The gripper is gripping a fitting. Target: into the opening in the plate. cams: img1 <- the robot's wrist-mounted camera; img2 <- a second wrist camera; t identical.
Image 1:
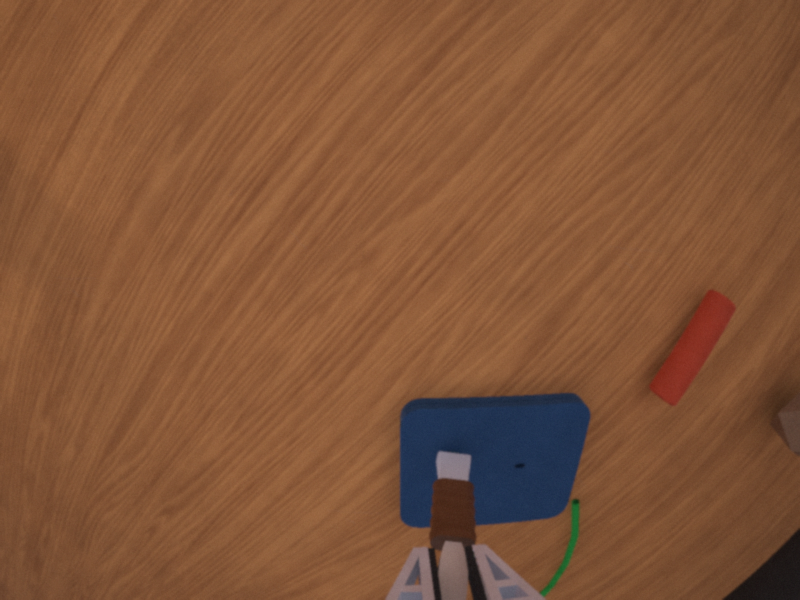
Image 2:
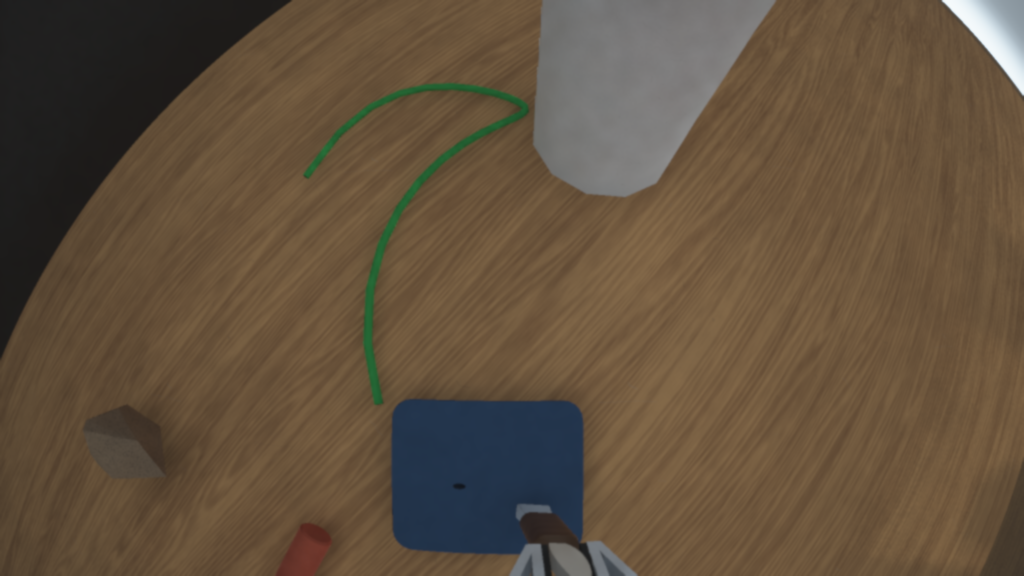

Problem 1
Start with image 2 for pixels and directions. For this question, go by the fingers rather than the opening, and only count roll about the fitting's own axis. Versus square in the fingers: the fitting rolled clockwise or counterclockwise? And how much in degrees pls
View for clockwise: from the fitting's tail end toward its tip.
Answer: 6° clockwise

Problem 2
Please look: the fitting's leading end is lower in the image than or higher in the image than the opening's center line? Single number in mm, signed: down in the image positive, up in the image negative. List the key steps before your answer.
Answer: Tip at x=531, y=509, opening at x=459, y=486
Gap along the axis ≈ 0.4 mm
Pushed straight in, it lands at x=531, y=509
Its miss has a component of 21.9 px down in the image
Scale that way ≈ 2.23 px/mm
Offset = 21.9 / 2.23 = 9.8 mm
Answer: 9.8

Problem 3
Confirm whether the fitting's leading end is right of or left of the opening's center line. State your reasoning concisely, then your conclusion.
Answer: Tip at x=531, y=509, opening at x=459, y=486
Gap along the axis ≈ 0.4 mm
Pushed straight in, it lands at x=531, y=509
Its miss has a component of 72.0 px right
Scale that way ≈ 2.38 px/mm
Offset = 72.0 / 2.38 = 30.3 mm
Answer: right
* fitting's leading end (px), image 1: x=453, y=452
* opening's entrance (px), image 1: x=519, y=465
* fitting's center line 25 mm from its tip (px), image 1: x=453, y=491
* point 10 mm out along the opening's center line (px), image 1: x=525, y=480
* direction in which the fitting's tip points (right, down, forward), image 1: [0.11, -0.27, 0.96]
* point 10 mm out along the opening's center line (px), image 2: x=456, y=490
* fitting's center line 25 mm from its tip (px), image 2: x=541, y=525
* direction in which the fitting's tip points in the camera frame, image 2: [-0.11, 0.27, 0.96]
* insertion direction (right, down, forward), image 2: [0.00, 0.27, 0.96]
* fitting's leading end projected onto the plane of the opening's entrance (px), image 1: x=453, y=451

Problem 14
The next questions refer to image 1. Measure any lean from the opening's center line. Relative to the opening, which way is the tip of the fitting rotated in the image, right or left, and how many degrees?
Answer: Right, 6 degrees

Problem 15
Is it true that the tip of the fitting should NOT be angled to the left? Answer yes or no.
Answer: no

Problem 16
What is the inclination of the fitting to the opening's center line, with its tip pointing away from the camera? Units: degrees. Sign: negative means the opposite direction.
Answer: 2

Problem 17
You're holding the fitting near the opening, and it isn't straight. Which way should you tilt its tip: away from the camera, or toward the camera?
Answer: toward
